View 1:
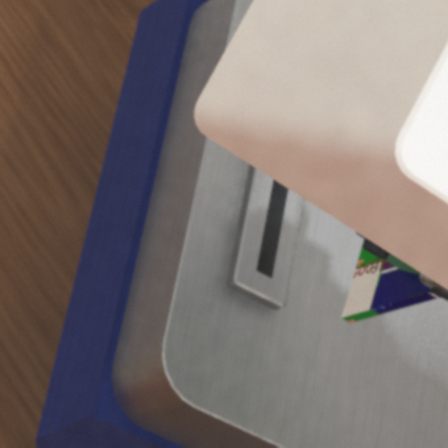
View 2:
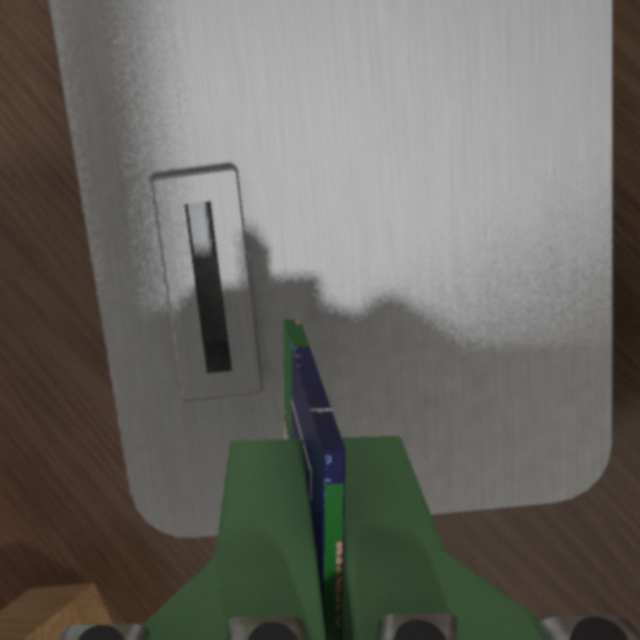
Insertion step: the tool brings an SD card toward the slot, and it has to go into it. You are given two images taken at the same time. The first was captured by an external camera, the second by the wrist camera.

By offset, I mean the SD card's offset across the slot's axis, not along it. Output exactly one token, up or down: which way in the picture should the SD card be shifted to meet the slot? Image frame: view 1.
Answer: up

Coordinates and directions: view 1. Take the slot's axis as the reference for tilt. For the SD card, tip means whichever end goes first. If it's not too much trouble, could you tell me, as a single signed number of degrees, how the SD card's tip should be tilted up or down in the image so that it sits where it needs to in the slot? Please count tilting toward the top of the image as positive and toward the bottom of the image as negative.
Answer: -4°

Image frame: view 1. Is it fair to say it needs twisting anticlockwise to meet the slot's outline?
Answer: Yes

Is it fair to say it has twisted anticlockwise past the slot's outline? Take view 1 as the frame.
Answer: No
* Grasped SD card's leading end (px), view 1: (361, 262)
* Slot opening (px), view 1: (275, 214)
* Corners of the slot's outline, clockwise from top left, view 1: (278, 152), (293, 160), (272, 278), (256, 270)
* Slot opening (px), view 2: (208, 289)
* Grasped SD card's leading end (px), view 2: (292, 404)
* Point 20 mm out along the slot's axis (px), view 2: (209, 335)
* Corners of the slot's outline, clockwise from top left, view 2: (184, 204), (211, 200), (232, 370), (206, 373)
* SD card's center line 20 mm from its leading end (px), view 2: (314, 490)
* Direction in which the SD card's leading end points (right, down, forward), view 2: [0.01, -0.36, 0.93]
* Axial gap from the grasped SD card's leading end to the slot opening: 17.2 mm
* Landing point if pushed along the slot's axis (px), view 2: (281, 357)
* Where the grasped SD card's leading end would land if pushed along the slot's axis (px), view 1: (304, 288)

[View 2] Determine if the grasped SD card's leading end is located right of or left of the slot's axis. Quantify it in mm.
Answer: 9.2 mm right
